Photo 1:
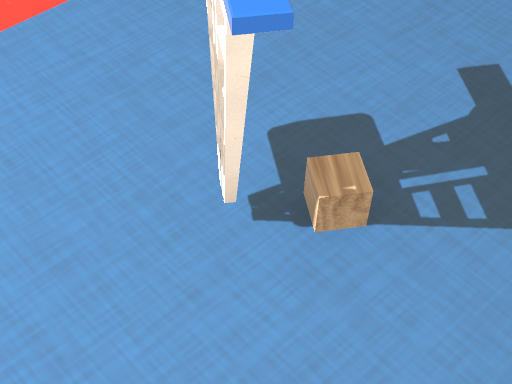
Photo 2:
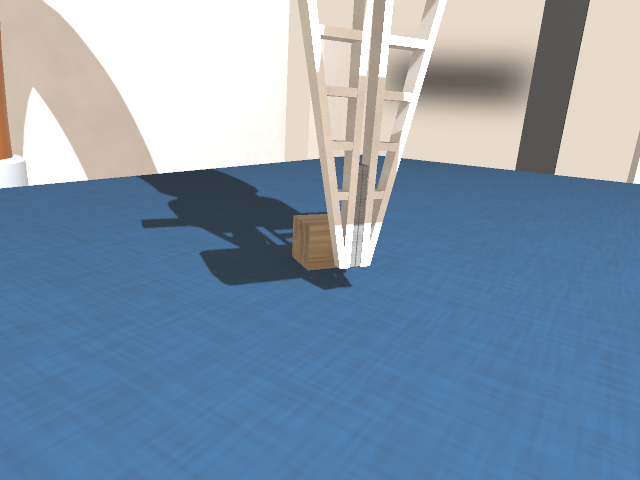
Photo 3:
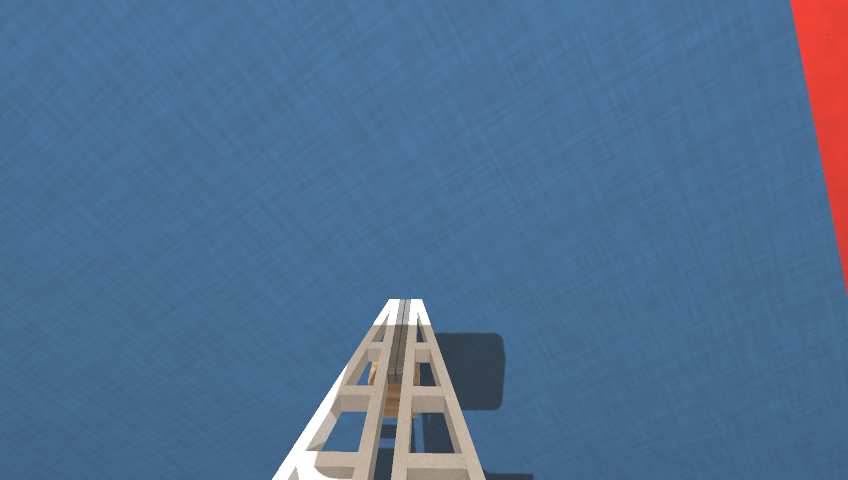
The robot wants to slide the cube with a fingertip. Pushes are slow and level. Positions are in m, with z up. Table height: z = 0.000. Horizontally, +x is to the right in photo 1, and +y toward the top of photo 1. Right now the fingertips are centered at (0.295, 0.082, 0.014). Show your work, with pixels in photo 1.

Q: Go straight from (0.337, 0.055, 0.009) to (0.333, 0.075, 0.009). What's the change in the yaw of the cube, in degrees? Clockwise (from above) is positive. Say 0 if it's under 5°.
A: Center of mass: (336, 192)
Path: (331, 252) to (320, 212)
Looking along the push, its line passes 0.009 m left of the center of mass.
Pushing on the left turns it clockwise.
Answer: 30
